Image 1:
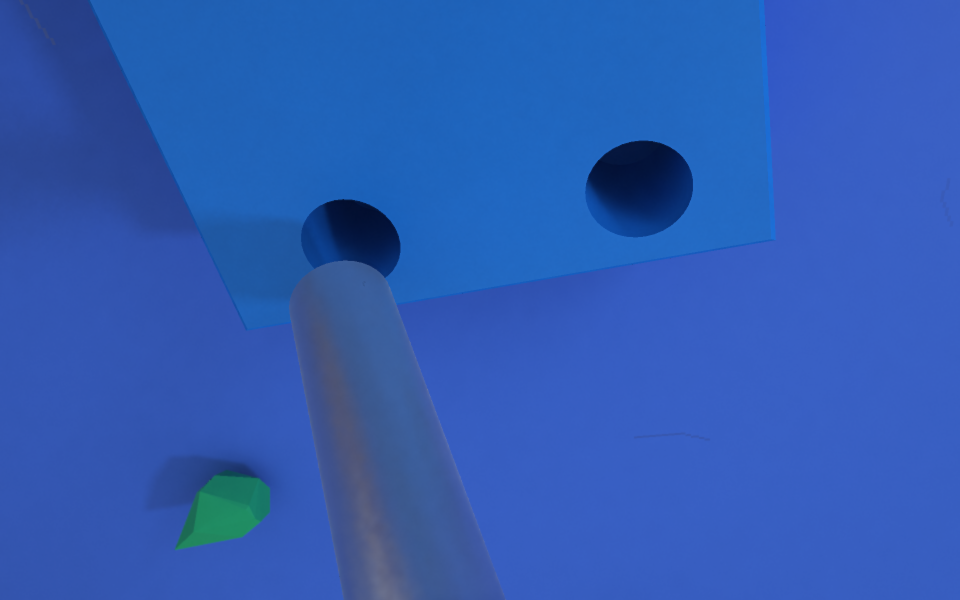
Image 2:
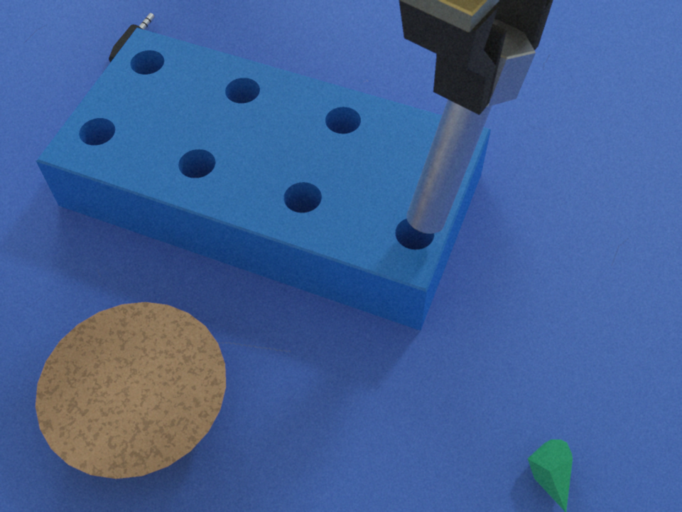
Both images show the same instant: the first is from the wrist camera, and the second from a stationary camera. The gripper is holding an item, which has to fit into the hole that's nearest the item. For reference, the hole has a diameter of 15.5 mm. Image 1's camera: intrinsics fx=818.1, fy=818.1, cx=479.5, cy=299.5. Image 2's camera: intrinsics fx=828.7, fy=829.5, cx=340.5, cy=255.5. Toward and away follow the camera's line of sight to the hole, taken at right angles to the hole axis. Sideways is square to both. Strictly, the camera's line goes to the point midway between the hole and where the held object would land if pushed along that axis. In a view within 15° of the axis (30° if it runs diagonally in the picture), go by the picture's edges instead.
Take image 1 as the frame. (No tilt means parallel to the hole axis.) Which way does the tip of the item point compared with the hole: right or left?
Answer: Left
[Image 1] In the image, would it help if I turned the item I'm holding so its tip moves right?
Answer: Yes
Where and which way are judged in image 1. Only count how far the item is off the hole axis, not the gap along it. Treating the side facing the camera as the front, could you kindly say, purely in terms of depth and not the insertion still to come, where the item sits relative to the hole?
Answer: Behind it
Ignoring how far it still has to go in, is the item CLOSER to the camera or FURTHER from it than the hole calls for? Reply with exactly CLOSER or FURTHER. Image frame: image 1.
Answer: FURTHER
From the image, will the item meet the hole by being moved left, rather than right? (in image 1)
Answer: Yes
